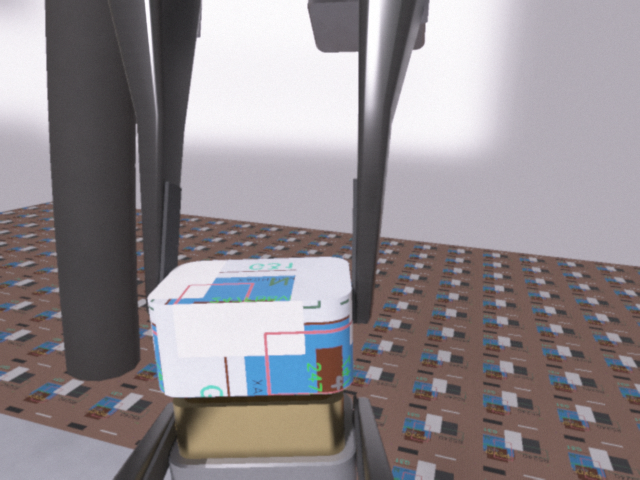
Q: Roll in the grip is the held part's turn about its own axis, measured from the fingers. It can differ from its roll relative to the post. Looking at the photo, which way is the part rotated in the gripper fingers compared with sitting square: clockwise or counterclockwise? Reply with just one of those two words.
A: counterclockwise
